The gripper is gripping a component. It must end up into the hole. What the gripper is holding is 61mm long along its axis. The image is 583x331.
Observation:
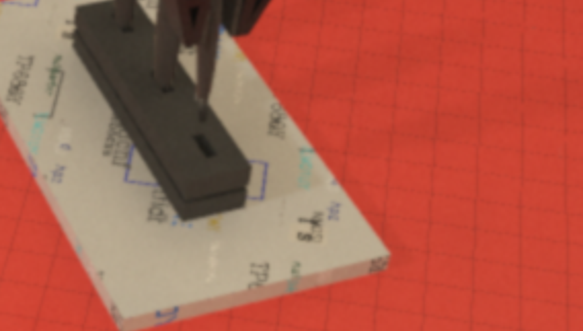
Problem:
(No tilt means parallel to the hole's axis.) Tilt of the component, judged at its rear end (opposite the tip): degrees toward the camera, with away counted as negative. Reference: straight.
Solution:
10°

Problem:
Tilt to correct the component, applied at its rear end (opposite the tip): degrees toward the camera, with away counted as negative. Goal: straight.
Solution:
-10°

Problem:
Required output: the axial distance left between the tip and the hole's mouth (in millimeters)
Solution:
10.9 mm

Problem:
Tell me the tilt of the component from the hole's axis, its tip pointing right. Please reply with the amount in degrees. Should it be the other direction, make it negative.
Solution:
+2

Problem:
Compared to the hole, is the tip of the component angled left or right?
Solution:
Right.

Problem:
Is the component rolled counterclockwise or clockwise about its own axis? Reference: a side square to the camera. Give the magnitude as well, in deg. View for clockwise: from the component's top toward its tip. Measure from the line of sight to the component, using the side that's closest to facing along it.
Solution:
Counterclockwise, 9°

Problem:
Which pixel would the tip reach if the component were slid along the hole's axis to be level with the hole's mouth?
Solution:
[196, 140]

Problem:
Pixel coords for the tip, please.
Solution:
[200, 114]

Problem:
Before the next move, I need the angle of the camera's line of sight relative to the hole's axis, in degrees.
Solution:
51°

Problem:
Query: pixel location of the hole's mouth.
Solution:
[204, 145]

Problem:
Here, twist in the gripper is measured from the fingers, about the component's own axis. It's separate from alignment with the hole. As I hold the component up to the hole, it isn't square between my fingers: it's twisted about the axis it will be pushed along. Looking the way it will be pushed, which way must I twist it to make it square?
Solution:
Counterclockwise

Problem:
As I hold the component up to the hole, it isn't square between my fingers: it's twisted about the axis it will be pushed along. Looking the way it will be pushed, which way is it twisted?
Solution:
Clockwise

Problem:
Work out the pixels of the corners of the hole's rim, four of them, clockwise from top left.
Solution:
[191, 135], [203, 133], [218, 155], [206, 158]

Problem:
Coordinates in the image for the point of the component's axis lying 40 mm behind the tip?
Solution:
[209, 24]

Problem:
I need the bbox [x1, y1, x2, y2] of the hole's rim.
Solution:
[191, 133, 218, 158]

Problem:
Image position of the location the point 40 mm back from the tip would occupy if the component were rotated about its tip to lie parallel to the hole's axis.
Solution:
[216, 9]

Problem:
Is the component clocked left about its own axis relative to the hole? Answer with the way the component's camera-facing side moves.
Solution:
Yes

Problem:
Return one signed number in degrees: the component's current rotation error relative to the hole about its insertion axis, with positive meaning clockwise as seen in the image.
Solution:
18
